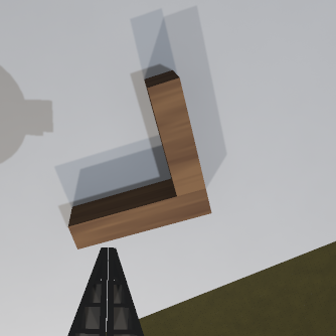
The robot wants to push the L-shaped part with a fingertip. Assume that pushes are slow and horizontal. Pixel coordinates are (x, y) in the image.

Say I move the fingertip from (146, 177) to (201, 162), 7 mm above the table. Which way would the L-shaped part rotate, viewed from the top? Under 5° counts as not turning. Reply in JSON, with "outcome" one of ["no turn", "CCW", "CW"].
{"outcome": "no turn"}
